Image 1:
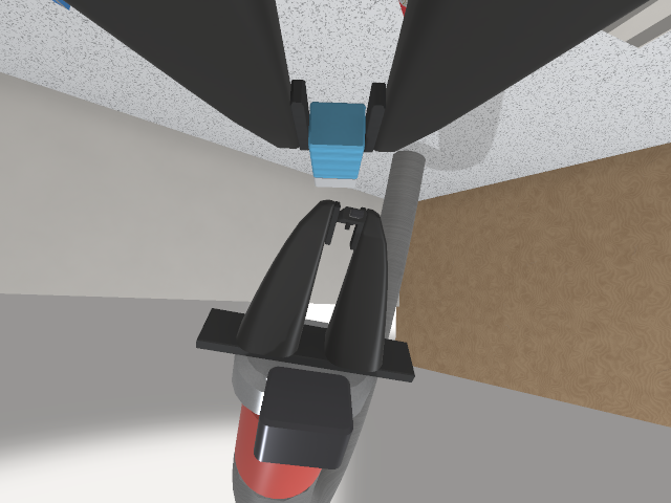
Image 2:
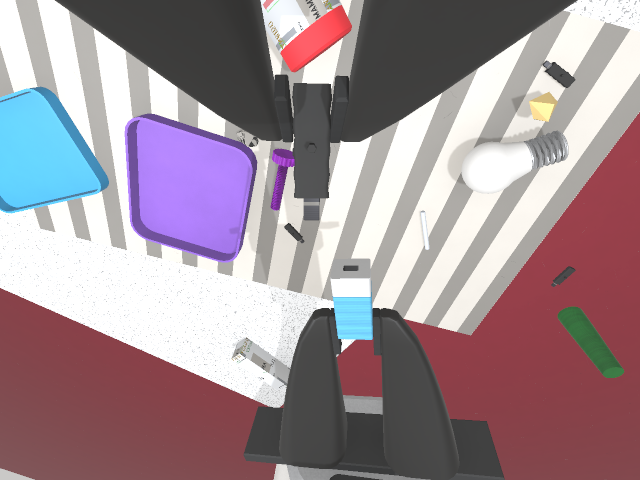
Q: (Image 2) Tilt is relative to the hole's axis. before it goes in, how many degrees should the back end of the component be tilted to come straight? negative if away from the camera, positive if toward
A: +8°
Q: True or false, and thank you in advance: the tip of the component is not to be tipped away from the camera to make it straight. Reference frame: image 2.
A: False
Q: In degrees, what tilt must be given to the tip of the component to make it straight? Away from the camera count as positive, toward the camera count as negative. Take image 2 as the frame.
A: +8°
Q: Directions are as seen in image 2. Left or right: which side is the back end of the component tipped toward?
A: Right
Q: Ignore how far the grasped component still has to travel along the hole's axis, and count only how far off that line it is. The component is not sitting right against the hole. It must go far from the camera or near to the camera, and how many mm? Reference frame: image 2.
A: Far from the camera, by 5.3 mm.
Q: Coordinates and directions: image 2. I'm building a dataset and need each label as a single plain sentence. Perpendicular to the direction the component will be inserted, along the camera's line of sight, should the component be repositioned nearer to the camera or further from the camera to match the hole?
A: It should be repositioned further from the camera.
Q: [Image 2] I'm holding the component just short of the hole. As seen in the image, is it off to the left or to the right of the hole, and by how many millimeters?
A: To the left, 8.5 mm
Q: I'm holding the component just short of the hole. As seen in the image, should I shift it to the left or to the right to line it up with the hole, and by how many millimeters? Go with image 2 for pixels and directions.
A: To the right, 8.5 mm
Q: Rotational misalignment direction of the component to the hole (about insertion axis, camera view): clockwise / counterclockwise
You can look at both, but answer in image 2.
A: counterclockwise
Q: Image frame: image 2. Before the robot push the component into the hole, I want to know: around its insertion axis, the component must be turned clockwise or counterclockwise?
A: Clockwise
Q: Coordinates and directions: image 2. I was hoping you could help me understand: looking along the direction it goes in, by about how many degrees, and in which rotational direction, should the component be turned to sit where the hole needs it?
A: 9° clockwise
